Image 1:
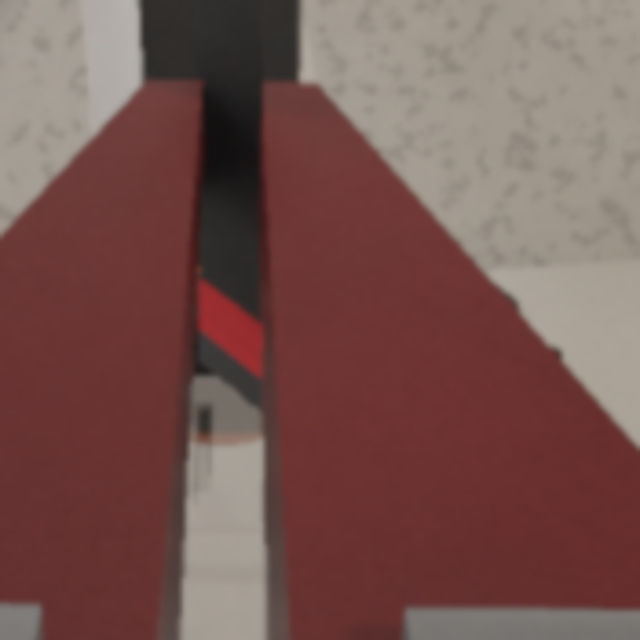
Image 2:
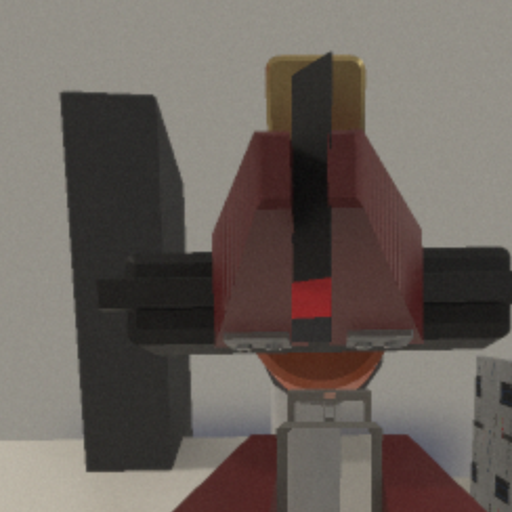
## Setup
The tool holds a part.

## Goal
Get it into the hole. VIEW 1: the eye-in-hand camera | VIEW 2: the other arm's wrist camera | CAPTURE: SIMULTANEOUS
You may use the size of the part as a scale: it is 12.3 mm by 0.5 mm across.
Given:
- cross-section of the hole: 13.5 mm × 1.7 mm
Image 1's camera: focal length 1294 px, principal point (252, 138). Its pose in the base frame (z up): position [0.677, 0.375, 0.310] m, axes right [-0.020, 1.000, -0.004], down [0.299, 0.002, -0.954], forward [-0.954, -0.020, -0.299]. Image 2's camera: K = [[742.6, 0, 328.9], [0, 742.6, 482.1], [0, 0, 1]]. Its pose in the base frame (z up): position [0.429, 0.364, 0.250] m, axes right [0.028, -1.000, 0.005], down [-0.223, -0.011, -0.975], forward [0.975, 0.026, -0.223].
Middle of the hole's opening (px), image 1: (203, 445)
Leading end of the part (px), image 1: (231, 385)
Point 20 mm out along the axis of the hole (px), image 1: (200, 293)
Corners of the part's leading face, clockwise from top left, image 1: (200, 361), (204, 360), (264, 411), (260, 412)
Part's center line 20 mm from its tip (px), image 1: (229, 209)
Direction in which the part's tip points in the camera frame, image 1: [0.00, 0.94, 0.34]
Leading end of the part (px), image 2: (310, 342)
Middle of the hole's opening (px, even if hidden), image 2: (329, 395)
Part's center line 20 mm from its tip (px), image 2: (310, 217)
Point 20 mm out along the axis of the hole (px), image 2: (329, 274)
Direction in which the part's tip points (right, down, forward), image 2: [0.00, 0.98, 0.18]
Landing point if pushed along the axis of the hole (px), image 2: (311, 396)
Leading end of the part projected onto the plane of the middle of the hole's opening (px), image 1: (231, 451)
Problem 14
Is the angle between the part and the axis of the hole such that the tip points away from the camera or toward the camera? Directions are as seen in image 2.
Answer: Away
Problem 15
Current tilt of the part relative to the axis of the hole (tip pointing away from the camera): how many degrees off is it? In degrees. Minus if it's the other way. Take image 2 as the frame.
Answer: +9
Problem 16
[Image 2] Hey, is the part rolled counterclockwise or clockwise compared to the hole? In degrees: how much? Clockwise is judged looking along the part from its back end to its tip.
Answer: 31° counterclockwise
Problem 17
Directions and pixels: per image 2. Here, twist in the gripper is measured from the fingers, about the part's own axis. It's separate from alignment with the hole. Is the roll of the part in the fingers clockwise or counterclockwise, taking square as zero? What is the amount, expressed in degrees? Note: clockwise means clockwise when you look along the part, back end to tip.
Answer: 31° counterclockwise
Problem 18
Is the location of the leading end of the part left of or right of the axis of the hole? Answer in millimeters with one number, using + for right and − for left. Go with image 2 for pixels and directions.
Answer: -3.1
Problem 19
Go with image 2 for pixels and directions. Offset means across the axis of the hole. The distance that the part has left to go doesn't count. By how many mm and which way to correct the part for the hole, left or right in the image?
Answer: 3.1 mm right
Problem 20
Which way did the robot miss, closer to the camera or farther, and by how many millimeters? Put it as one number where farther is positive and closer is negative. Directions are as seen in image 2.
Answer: +1.1 mm
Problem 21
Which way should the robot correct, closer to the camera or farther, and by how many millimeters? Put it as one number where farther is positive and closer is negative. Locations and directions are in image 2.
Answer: -1.1 mm
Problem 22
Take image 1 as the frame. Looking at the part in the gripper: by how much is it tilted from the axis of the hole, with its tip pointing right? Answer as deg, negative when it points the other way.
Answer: 0
